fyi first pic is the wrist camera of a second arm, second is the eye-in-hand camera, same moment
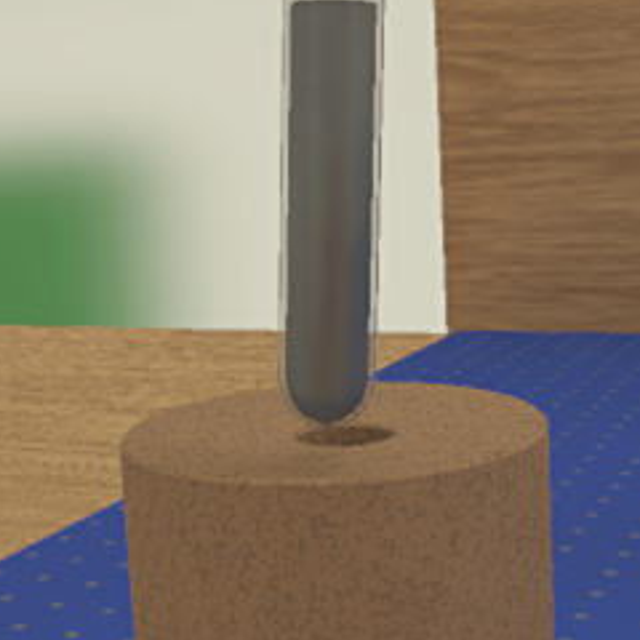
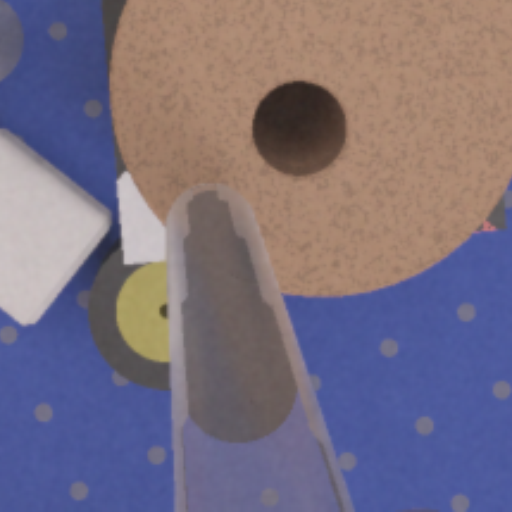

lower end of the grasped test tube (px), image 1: (325, 426)
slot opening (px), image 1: (344, 433)
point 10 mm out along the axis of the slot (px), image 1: (341, 375)
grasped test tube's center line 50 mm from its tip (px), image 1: (331, 94)
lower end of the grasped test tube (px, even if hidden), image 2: (208, 217)
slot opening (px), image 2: (299, 129)
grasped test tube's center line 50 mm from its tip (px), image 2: (230, 337)
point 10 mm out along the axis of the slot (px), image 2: (304, 139)
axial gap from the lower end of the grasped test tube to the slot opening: 6 mm
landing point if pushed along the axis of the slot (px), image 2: (208, 208)
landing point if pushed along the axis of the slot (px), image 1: (328, 465)

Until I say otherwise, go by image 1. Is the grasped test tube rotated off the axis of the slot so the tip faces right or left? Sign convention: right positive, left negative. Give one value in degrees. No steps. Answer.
-4

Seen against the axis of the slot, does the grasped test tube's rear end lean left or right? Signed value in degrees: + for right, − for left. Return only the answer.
+4

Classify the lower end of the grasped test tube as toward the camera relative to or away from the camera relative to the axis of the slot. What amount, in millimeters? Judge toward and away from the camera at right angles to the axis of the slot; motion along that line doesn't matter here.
toward, 21 mm

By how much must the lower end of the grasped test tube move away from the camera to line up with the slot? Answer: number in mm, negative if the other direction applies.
+21

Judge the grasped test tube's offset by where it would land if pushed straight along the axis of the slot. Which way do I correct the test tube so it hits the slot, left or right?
right

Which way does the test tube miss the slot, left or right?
left

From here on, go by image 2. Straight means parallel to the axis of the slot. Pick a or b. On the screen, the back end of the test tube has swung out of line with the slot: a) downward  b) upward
a

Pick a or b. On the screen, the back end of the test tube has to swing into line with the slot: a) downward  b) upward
b

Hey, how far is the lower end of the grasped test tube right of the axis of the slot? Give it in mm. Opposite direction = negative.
-16

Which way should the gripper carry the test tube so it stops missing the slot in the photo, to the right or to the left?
It should carry it to the right.
